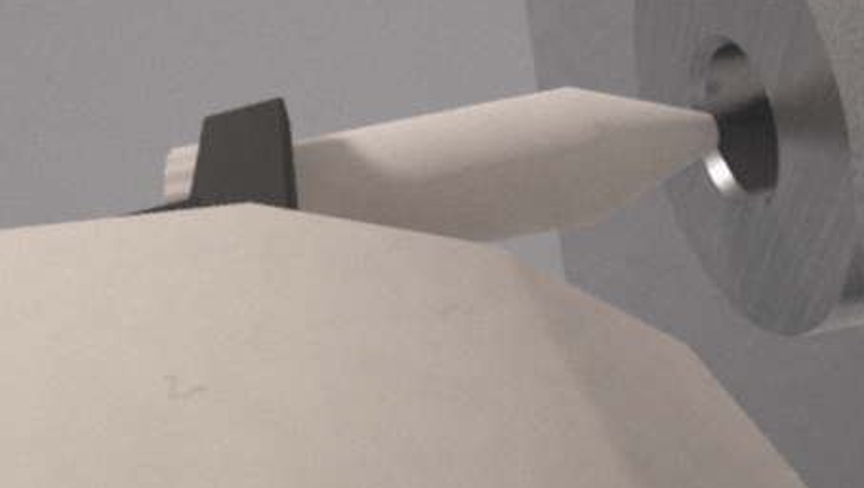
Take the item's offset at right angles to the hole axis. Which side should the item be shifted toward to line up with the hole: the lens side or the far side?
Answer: the far side
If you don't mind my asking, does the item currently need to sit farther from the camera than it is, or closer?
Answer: farther
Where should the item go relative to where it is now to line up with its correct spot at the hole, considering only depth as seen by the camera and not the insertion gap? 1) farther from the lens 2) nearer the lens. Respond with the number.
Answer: 1
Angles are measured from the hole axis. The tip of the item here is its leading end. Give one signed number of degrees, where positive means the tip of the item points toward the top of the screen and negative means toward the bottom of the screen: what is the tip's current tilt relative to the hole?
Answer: -2
